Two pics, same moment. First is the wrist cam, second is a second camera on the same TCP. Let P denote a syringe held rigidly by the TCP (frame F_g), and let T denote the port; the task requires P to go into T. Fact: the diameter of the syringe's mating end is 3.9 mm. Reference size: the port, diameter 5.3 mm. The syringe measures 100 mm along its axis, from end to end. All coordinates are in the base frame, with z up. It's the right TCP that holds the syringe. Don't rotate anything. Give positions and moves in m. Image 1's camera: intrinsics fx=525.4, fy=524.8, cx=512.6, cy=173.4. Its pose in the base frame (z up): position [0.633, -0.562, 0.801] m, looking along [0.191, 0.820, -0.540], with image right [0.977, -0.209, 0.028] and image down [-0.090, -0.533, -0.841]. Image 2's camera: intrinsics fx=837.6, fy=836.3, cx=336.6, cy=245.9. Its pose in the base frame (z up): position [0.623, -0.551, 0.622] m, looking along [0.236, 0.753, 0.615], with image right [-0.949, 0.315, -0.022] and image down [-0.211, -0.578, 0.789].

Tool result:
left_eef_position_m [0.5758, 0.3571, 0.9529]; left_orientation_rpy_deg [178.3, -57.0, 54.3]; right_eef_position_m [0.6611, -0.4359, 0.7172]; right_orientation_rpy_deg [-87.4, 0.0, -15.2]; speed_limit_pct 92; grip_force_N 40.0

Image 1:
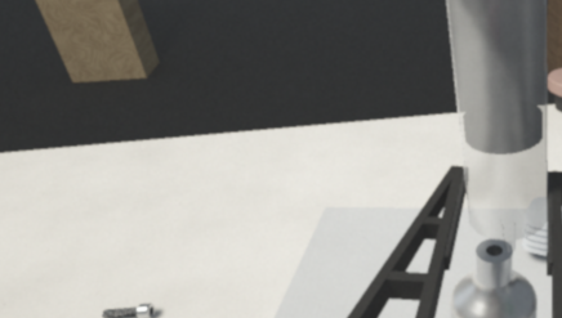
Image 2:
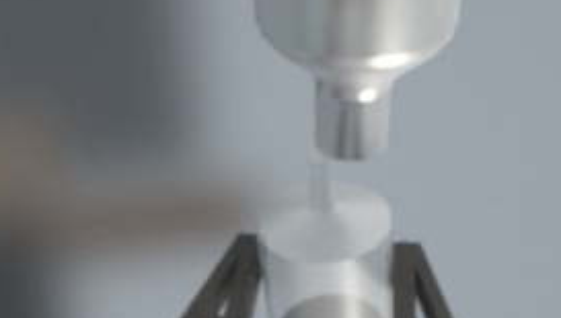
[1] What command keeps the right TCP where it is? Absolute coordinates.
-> [0.6611, -0.4359, 0.7172]

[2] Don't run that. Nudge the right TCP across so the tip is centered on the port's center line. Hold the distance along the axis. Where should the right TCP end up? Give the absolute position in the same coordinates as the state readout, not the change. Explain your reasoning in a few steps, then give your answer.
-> Now at [0.6611, -0.4359, 0.7172]
Move by [-0.0044, 0.0028, 0.0000]
x: 0.6611 - 0.0044 = 0.6567
y: -0.4359 + 0.0028 = -0.4331
z: 0.7172 + 0.0000 = 0.7172
So: [0.6567, -0.4331, 0.7172]

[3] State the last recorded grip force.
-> 40.0 N
